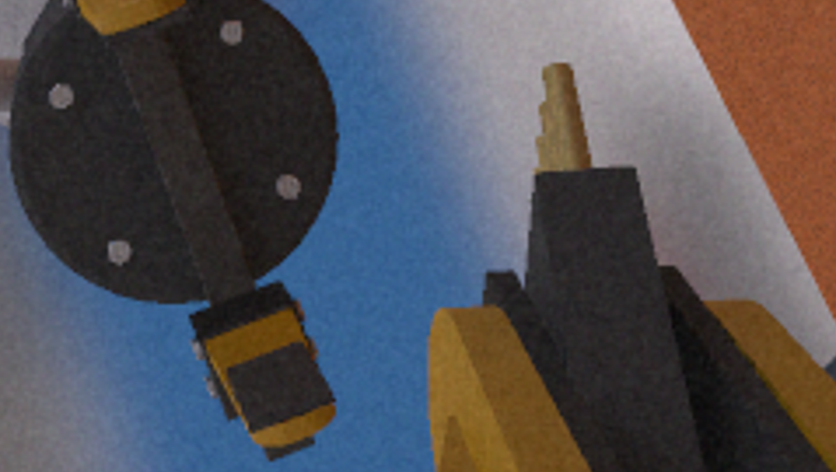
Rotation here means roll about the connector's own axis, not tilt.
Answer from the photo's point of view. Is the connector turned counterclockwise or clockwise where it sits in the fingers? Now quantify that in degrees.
Counterclockwise, 9.5°
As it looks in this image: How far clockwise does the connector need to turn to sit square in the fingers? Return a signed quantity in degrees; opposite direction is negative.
9.5
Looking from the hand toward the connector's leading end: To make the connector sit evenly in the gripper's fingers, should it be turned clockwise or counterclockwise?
Clockwise
